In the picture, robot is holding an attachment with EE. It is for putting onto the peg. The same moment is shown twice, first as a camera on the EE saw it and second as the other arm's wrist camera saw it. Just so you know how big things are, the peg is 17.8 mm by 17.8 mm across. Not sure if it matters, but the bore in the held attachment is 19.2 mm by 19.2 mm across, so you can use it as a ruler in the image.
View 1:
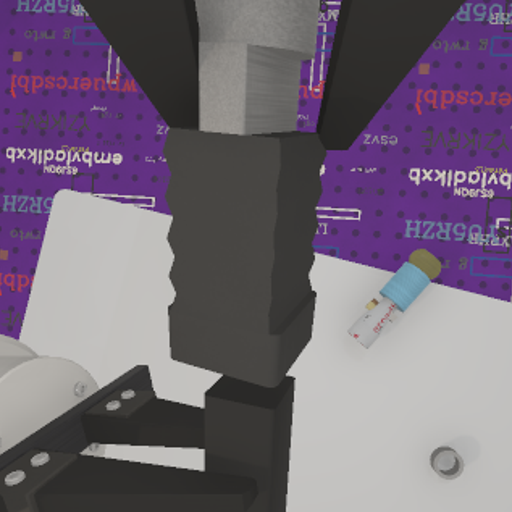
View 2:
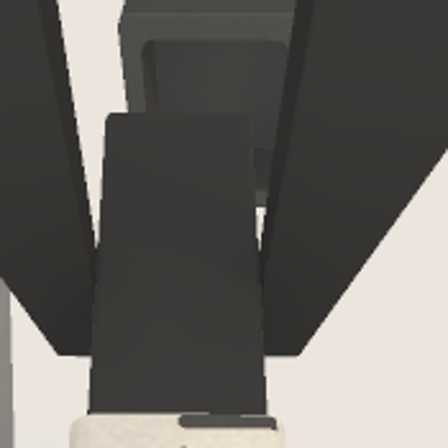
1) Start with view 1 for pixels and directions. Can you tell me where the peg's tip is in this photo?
(251, 385)

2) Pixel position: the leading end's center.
(244, 347)

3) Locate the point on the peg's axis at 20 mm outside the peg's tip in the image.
(254, 308)

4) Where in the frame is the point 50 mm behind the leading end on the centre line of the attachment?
(254, 100)

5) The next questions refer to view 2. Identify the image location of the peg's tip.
(178, 183)

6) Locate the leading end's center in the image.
(215, 121)

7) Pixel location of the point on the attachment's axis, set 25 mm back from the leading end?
(231, 23)

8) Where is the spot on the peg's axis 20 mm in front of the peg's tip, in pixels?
(178, 85)

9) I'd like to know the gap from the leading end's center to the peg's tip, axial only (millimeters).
12 mm

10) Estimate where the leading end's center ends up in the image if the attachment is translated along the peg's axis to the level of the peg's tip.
(217, 183)

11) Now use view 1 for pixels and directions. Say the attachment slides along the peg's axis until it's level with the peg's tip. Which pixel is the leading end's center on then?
(243, 394)

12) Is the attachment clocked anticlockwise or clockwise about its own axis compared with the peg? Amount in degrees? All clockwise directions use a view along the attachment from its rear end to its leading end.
clockwise, 4°

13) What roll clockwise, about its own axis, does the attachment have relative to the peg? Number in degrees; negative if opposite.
4

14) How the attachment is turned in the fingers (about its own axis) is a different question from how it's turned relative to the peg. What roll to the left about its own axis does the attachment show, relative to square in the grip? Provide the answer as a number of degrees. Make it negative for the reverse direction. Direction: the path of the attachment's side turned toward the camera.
23

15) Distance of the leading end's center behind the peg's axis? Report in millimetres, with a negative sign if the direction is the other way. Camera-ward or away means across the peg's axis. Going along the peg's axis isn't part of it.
-5

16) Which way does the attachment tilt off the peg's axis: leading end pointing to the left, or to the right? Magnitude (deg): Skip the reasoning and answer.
left, 1°

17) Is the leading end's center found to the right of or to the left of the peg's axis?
left

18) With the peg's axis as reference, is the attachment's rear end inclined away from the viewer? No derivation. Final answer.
no

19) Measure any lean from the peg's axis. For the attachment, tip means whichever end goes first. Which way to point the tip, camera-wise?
Toward the camera.

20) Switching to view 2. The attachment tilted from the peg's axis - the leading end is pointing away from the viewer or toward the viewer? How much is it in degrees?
toward, 3°

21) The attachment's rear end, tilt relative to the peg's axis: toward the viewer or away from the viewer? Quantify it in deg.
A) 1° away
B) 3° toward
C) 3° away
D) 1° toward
C

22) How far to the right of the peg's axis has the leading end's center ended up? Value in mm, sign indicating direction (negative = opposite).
5

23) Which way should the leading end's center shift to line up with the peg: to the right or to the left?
left
